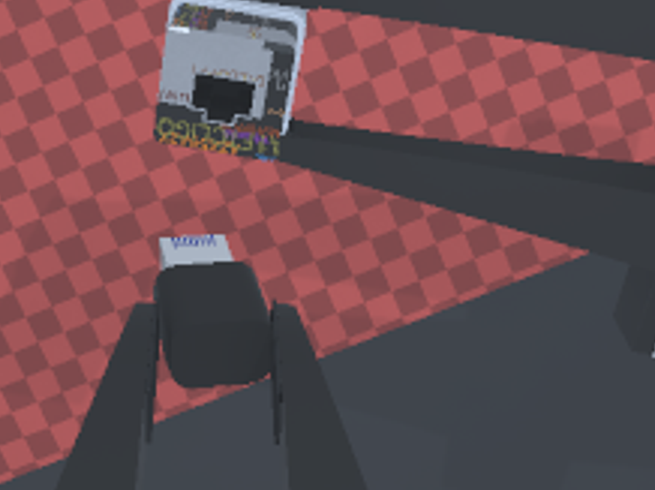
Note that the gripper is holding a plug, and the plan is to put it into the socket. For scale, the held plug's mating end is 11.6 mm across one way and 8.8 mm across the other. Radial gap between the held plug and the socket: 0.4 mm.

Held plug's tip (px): (191, 251)
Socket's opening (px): (222, 94)
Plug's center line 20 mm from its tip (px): (208, 309)
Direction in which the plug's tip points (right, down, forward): [-0.18, -0.47, 0.86]
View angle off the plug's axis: 30 deg
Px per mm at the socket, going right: 4.9
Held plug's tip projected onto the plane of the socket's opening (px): (212, 166)

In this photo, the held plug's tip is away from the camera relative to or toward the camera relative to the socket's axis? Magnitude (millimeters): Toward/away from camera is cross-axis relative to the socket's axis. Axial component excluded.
Away, 16.1 mm

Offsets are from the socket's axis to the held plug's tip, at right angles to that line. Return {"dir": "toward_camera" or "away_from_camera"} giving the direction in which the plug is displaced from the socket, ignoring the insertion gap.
{"dir": "away_from_camera"}

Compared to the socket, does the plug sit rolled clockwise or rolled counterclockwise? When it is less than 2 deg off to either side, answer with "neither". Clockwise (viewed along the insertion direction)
Counterclockwise

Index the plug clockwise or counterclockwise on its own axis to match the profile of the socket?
Clockwise

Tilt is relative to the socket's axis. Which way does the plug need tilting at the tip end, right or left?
Right

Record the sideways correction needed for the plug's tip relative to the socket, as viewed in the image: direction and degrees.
Right, 15°
